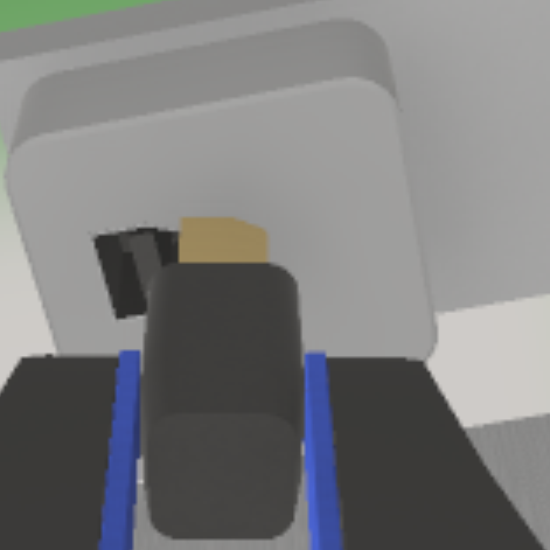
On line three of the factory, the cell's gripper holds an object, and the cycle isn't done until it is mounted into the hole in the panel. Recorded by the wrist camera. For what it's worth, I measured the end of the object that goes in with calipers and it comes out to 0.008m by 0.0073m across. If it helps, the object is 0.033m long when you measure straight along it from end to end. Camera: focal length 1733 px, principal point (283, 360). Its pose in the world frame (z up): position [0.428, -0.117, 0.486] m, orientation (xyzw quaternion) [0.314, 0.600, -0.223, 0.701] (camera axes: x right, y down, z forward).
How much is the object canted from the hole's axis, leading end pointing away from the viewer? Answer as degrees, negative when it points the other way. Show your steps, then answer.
If it were straight, the object would be seen about 30° from end-on
It's seen about 27° from end-on
Its rear end leans 30 - 27 = 3° toward the viewer, so its leading end points away from the viewer
=> 3

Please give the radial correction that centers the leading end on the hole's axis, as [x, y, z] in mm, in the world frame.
[0.9, 0.2, 6.9]

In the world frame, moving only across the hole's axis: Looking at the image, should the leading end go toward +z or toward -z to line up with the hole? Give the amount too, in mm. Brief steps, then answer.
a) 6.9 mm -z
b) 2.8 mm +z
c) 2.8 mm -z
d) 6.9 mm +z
Move to the right ≈ -6.4 mm, along [0.25, 0.05, -0.97]
Move away from the viewer ≈ 2.6 mm, along [0.95, 0.20, 0.26]
z: -6.4 × -0.97 + 2.6 × 0.26 = 6.9 mm
=> d

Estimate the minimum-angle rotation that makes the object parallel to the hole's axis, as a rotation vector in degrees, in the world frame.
[1, 0, -2]

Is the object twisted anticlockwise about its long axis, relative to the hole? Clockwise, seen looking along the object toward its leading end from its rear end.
No

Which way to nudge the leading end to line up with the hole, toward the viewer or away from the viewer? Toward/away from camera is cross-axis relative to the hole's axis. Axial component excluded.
Away

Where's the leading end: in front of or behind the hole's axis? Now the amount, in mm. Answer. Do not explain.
In front, 2.6 mm

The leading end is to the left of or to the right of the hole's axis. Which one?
Right

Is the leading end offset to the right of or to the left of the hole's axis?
Right
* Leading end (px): (223, 257)
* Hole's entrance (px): (148, 270)
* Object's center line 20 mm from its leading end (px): (222, 378)
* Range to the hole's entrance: 15.2 cm
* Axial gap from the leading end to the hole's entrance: 1.8 mm
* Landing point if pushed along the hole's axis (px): (223, 247)
